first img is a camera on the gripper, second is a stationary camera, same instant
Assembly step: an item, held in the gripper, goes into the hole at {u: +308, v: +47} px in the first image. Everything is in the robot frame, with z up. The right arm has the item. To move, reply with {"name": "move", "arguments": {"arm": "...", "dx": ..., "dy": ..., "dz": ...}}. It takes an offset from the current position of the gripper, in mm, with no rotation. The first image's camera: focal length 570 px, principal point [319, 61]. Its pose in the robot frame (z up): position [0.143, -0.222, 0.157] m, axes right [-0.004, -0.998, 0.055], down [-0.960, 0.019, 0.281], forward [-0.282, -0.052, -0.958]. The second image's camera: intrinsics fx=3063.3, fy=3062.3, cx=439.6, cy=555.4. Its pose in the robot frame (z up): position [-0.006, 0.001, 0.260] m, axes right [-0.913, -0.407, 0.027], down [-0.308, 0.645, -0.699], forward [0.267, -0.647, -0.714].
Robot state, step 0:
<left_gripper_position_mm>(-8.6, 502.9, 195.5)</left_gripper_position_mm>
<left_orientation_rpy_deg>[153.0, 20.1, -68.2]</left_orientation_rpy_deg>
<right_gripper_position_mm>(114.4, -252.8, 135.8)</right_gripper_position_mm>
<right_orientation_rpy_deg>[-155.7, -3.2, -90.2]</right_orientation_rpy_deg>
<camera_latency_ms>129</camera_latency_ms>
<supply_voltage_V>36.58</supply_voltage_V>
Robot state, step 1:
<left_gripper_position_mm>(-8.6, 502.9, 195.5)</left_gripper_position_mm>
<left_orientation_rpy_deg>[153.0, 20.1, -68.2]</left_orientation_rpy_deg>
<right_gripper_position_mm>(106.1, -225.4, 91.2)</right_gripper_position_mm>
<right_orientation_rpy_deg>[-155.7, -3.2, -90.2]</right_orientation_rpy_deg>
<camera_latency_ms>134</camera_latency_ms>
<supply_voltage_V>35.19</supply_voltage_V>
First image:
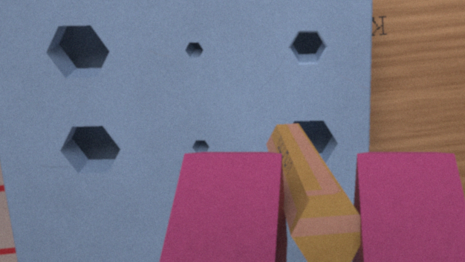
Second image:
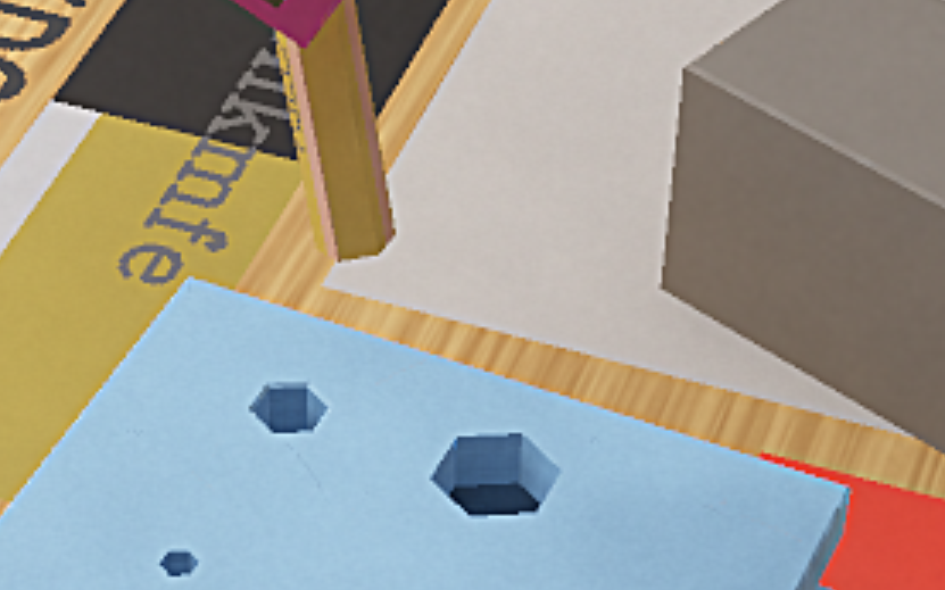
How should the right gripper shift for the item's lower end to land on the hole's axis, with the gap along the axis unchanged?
{"name": "move", "arguments": {"arm": "right", "dx": 10.3, "dy": -5.1, "dz": 0.0}}
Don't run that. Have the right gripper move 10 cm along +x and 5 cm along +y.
{"name": "move", "arguments": {"arm": "right", "dx": 100.0, "dy": 50.0, "dz": 0.0}}
